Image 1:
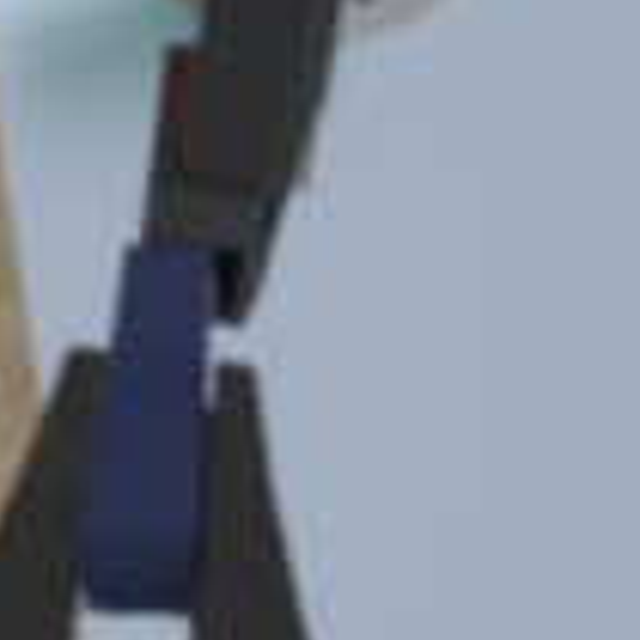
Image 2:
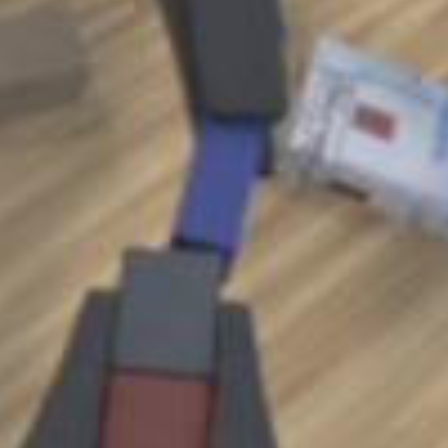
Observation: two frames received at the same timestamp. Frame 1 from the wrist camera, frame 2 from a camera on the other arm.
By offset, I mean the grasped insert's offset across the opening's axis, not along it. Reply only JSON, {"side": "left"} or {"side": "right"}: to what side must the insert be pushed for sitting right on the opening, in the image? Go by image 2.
{"side": "left"}
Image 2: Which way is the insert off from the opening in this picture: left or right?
right
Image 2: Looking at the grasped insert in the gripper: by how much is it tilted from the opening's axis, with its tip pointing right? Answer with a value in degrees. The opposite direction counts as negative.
-8
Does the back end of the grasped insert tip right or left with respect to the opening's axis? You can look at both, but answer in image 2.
right
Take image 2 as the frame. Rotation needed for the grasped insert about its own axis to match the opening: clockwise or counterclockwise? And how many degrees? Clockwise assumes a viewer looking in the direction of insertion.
clockwise, 5°
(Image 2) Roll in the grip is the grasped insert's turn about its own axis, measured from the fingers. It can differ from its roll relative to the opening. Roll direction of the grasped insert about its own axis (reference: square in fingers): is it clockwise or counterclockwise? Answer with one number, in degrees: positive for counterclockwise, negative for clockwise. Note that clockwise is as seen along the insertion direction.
5
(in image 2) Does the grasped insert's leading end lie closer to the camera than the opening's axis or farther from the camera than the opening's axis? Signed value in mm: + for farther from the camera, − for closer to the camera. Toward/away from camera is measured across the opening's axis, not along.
2.6
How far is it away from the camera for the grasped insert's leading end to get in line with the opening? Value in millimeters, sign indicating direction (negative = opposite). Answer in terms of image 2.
-2.6
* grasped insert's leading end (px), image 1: x=168, y=283
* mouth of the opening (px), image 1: x=194, y=281
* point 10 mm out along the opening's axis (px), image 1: x=188, y=349
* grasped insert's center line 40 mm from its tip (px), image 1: x=139, y=566
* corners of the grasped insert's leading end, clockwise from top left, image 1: x=124, y=244, x=213, y=246, x=212, y=321, x=125, y=318
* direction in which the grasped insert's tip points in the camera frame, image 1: [0.11, -0.57, 0.81]
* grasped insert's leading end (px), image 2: x=198, y=260
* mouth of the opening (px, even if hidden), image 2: x=170, y=276
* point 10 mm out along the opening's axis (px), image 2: x=177, y=210
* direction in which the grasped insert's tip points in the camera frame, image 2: [-0.22, 0.82, -0.52]
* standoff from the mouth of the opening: 4.5 mm
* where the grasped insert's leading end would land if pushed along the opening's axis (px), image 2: x=196, y=290
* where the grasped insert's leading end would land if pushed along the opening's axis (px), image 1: x=172, y=254
